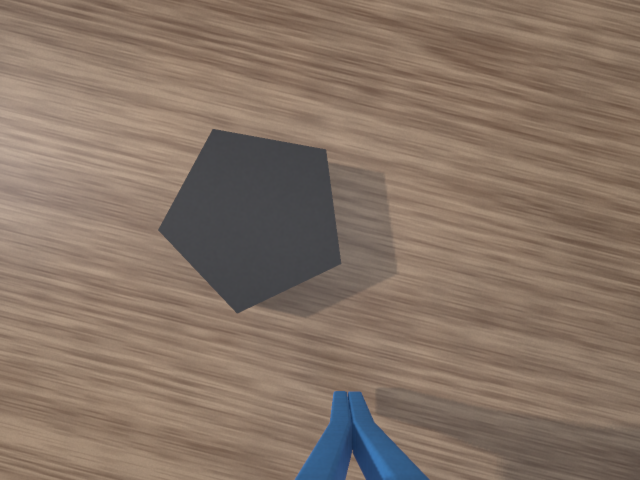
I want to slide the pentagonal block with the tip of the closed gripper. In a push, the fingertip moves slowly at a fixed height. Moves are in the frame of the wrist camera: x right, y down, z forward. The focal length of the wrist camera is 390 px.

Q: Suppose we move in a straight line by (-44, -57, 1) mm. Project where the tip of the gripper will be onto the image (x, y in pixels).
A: (240, 265)

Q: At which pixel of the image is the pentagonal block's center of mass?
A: (259, 218)

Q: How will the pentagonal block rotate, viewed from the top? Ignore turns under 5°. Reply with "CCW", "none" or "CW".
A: CW
